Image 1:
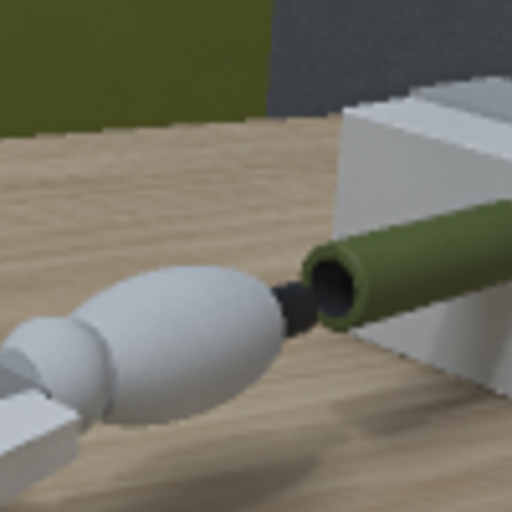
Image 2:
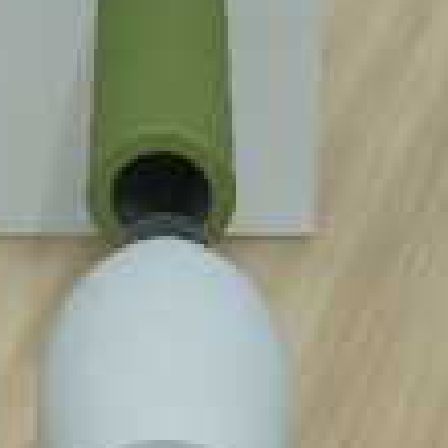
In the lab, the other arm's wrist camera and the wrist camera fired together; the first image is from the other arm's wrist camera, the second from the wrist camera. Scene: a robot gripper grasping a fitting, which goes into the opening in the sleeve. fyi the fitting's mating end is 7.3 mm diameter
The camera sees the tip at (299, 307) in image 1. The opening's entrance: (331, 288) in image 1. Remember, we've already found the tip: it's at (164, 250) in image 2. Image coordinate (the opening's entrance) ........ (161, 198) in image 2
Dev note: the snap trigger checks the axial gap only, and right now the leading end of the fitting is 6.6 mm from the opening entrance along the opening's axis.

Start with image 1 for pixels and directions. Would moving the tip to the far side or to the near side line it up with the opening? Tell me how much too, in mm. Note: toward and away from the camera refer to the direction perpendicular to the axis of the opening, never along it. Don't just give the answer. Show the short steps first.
Image 1: tip at (299, 307), opening at (331, 288)
Image 2: tip at (164, 250), opening at (161, 198)
Let g be the gap along the axis, d the offset away from image 1's camera, and s the offset downward in image 1
s ≈ 1.4 mm
In image 1 it looks 4.8 mm out along the axis: 0.69 g + 0.72 d = 4.8
In image 2 it looks 0.3 mm across the axis (right is positive): -0.88 d + 0.47 s = 0.3
Solving: g = 6.5 mm, d = 0.4 mm
Final answer: Near side, 0.4 mm
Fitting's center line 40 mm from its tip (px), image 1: (69, 374)
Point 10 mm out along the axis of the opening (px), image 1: (281, 302)
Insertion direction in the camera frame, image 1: [0.72, -0.23, 0.65]
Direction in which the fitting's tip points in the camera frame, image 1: [0.72, -0.23, 0.65]
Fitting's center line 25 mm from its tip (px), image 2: (165, 415)
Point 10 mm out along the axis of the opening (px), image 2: (161, 255)
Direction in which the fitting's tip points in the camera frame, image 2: [0.00, -0.62, 0.79]
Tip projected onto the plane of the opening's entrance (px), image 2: (165, 213)
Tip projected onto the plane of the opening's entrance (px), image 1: (332, 298)
